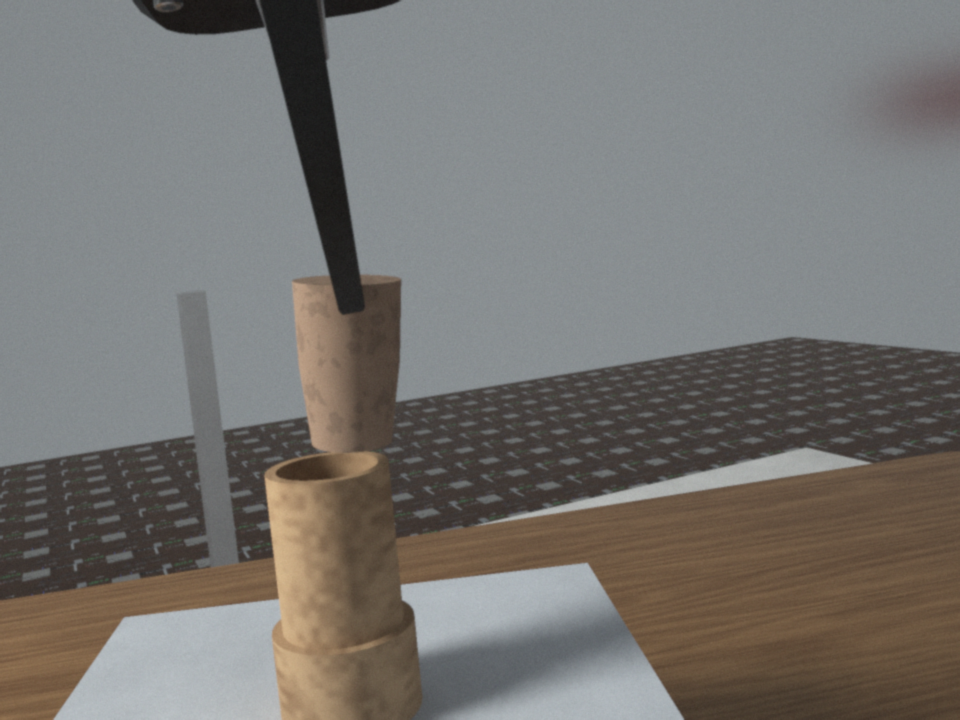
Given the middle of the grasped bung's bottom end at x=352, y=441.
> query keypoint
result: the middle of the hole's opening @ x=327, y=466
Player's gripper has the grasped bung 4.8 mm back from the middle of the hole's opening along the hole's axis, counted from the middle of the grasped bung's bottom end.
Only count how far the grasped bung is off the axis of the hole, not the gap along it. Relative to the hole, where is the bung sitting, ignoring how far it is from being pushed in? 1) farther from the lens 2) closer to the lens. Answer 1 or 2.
2
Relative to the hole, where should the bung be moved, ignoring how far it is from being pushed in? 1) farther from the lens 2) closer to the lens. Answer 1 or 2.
1
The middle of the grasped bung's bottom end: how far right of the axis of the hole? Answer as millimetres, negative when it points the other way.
4.8
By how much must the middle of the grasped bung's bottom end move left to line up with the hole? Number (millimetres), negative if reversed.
4.8
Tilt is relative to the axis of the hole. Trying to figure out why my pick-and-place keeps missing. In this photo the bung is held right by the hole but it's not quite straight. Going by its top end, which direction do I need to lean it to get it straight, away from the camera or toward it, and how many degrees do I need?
Away from the camera, 3°
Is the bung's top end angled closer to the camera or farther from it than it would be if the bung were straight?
It's angled closer to the camera.
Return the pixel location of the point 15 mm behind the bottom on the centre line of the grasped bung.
x=349, y=357
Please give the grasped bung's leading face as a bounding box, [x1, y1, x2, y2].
[312, 431, 391, 452]
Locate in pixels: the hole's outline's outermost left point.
x=275, y=472
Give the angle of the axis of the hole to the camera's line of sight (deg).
76
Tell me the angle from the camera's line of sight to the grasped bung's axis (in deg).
74
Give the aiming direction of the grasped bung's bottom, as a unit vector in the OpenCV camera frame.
[0.00, 0.98, 0.18]
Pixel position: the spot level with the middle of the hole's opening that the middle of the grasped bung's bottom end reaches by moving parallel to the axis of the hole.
x=354, y=468
